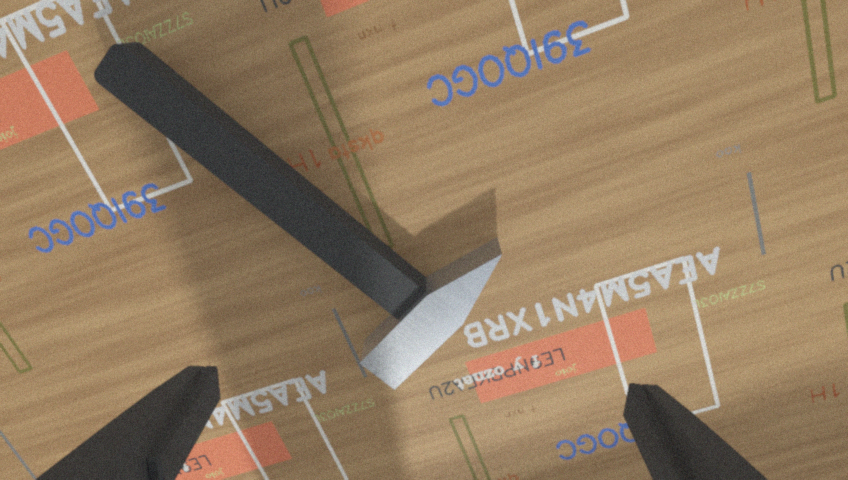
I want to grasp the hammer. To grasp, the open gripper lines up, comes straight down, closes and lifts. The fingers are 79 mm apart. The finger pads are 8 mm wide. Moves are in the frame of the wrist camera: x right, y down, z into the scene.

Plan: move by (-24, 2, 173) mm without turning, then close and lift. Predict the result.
A finger hits the hammer on the way in.

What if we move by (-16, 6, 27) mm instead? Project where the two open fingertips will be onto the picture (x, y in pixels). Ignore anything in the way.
(193, 381) and (521, 394)

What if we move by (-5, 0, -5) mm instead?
(182, 388) and (605, 405)

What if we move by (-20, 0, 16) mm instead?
(154, 364) and (509, 379)

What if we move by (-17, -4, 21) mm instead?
(175, 343) and (518, 357)

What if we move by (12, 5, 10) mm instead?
(294, 395) and (666, 410)

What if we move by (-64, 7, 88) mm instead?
(120, 341) and (351, 350)
